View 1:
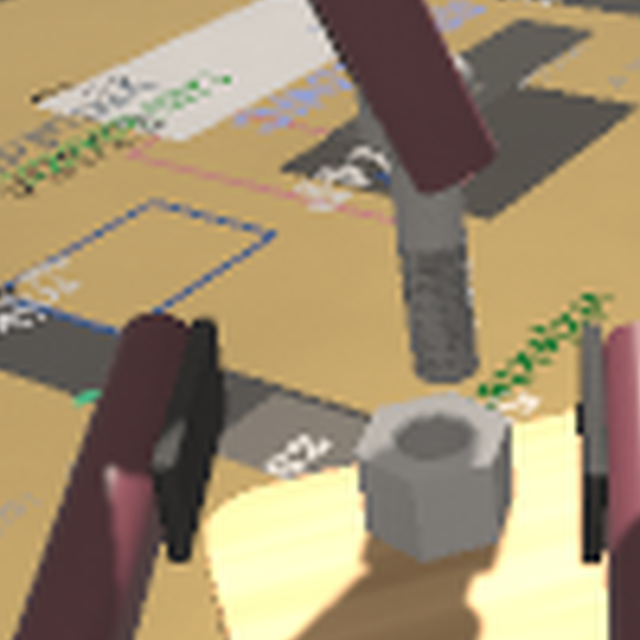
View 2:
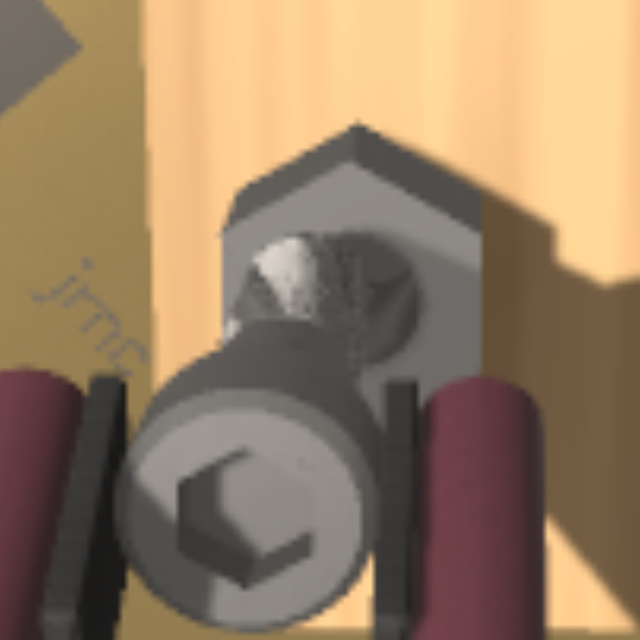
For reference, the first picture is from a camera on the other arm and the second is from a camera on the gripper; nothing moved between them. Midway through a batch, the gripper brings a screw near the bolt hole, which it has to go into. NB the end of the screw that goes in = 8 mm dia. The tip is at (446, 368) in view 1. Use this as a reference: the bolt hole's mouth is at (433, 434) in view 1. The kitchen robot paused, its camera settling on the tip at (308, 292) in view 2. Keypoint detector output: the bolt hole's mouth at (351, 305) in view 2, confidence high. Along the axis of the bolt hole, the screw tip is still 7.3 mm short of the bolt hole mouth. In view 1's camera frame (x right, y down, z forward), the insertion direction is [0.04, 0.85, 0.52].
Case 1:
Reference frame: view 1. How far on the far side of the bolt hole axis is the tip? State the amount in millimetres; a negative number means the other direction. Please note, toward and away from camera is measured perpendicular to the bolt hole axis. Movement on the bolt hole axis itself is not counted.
2.7
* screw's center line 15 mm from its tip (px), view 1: (433, 255)
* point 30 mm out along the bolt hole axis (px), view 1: (408, 207)
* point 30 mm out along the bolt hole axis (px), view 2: (320, 464)
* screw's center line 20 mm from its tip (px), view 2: (278, 399)
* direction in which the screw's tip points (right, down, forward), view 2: [-0.01, -0.33, 0.94]
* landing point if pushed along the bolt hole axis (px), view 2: (316, 261)
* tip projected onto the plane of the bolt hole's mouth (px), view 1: (451, 419)
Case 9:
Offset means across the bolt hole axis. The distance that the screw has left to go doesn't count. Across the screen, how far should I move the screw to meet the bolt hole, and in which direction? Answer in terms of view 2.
2.7 mm to the right
